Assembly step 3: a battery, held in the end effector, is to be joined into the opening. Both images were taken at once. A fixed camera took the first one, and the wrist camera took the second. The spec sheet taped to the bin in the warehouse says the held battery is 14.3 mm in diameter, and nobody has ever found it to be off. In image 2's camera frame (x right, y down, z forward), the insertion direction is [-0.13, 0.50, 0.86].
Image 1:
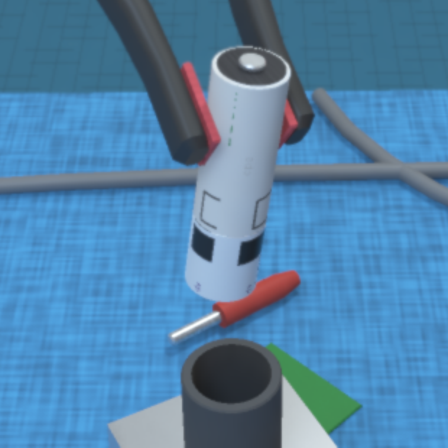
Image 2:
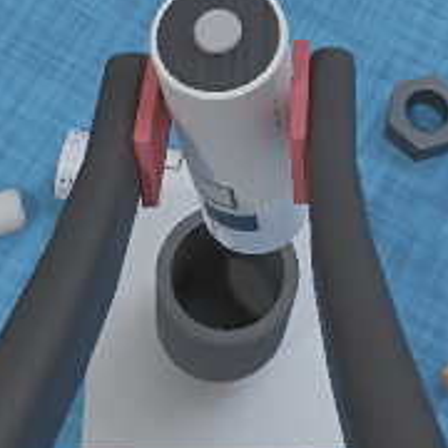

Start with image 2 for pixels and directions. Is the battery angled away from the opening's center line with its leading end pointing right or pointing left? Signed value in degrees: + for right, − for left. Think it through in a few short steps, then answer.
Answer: Leading end at [256, 202]
50 mm back along its center line: [218, 34]
If it were straight, that would be at [283, 47]
The difference has a component of 66.5 px left
At about 9.71 px/mm, that's 66.5 / 9.71 = 6.8 mm
Its rear end leans asin(6.8 / 50) = 8° that way, so its leading end points right
So: 8
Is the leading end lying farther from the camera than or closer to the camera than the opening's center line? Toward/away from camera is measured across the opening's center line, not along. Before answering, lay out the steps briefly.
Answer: Image 2: leading end at [256, 202], opening at [227, 272]
Image 1: leading end at [220, 279], opening at [231, 373]
Let g be the gap along the axis, d the offset away from image 2's camera, and s the offset to the right in image 2
s ≈ 2.4 mm
In image 2 it looks 9.4 mm out along the axis: 0.27 g + 0.96 d - 0.02 s = 9.4
In image 1 it looks 18.3 mm out along the axis: 0.7 g - 0.68 d - 0.23 s = 18.3
Solving: g = 28.7 mm, d = 1.8 mm
So: Farther
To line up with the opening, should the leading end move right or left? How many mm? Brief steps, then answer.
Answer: Leading end at [256, 202], opening at [227, 272]
Gap along the axis ≈ 28.7 mm
Pushed straight in, it lands at [245, 263]
Its miss has a component of 16.2 px right
Scale that way ≈ 6.7 px/mm
Offset = 16.2 / 6.7 = 2.4 mm
So: 2.4 mm left
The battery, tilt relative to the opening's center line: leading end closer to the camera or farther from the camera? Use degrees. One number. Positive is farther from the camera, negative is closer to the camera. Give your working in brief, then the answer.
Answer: Leading end at [256, 202]
50 mm back along its center line: [218, 34]
If it were straight, that would be at [283, 47]
The difference has a component of 4.7 px farther from the camera
At about 8.86 px/mm, that's 4.7 / 8.86 = 0.5 mm
Its rear end leans asin(0.5 / 50) = 1° that way, so its leading end points closer to the camera
So: -1
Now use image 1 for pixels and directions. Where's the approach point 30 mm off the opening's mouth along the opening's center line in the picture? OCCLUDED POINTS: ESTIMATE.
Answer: [229, 266]
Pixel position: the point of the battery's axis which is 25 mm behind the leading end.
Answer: [235, 177]
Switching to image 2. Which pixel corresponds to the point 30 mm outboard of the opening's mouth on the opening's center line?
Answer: [236, 209]
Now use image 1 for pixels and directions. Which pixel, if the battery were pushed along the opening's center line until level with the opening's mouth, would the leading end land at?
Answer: [223, 381]
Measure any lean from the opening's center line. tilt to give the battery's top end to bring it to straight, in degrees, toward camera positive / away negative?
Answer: +2°
